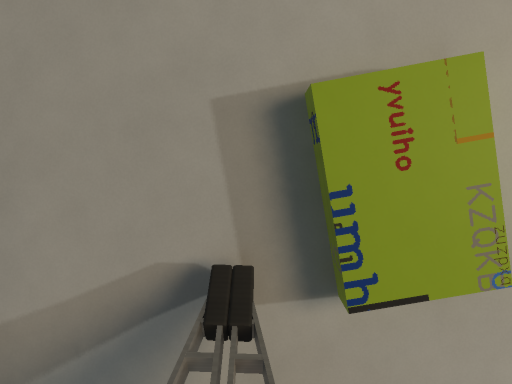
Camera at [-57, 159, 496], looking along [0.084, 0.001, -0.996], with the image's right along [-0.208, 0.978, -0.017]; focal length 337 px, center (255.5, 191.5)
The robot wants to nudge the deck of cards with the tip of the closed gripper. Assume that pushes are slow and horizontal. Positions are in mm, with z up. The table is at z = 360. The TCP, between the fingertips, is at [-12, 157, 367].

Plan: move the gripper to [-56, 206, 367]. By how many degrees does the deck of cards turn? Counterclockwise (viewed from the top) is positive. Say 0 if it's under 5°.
0

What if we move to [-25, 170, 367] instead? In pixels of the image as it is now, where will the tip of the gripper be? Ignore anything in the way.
[272, 249]

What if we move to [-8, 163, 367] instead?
[245, 287]
